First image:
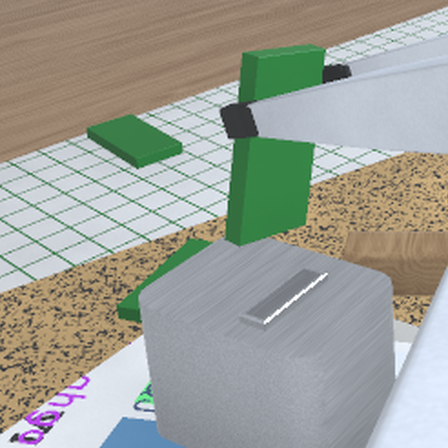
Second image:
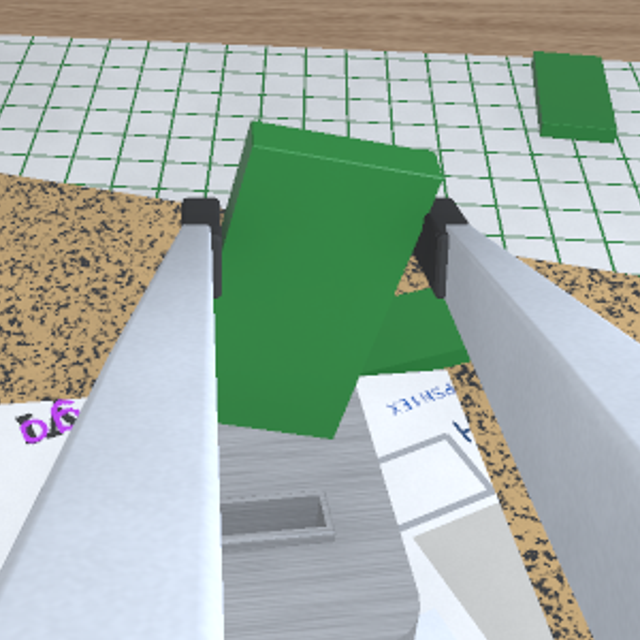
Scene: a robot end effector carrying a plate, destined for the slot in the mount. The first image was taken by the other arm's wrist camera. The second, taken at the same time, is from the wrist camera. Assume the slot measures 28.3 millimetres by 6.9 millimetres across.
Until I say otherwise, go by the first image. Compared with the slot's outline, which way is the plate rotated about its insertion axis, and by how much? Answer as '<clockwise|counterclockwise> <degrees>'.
clockwise 6
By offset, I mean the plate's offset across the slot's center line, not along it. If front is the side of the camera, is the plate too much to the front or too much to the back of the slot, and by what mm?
Too much to the back, 6.4 mm.
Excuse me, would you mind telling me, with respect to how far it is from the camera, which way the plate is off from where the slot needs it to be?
Too far from the camera
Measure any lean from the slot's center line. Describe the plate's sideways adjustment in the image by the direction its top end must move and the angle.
Left, 10°
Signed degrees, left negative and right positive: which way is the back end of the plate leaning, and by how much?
+10°
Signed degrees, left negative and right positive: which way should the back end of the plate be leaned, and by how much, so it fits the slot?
-10°
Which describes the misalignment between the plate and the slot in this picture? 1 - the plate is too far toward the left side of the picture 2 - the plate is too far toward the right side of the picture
1
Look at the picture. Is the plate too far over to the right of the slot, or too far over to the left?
left
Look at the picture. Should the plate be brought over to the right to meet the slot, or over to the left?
right
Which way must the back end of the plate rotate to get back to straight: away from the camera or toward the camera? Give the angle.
Toward the camera, 6°
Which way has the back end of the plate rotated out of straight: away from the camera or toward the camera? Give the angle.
Away from the camera, 6°
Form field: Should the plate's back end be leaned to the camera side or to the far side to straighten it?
The back end should be leaned 6° to the camera side.
